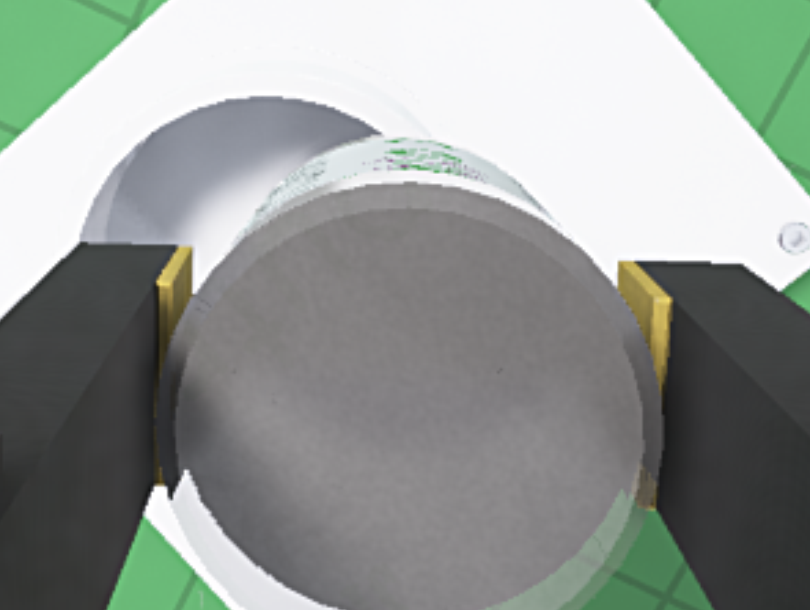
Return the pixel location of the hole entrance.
(266, 292)
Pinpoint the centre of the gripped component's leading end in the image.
(397, 300)
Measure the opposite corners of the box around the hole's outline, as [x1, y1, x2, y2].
[73, 96, 464, 478]
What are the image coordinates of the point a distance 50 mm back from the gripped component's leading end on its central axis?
(402, 399)
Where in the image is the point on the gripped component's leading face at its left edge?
(246, 297)
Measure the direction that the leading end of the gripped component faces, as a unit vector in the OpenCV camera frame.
[0.11, -0.15, 0.98]
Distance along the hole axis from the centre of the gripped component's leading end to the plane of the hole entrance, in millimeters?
Can't tell exactly when looking along the axis: about 0 to 19 mm. A look from the side would settle it.
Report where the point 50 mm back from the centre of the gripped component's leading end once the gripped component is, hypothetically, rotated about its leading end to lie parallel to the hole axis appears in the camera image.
(415, 422)
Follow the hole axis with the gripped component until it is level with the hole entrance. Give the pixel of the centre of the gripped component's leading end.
(396, 288)
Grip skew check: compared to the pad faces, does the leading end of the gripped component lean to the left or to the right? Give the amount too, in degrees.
Right, 1°
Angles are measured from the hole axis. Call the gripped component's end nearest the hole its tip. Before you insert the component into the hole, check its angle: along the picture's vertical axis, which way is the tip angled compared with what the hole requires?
Down
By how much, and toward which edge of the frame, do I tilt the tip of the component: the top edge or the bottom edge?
2° toward the top edge
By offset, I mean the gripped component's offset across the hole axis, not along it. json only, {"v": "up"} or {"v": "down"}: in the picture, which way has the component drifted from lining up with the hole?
{"v": "up"}
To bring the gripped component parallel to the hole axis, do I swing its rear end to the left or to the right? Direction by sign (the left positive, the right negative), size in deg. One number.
-1
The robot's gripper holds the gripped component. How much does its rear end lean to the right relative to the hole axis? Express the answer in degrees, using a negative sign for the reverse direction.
-1
